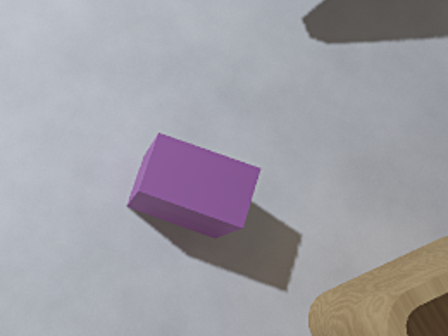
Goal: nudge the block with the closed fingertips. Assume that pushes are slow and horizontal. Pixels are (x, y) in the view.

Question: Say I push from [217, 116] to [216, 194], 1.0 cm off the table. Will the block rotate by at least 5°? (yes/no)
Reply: yes
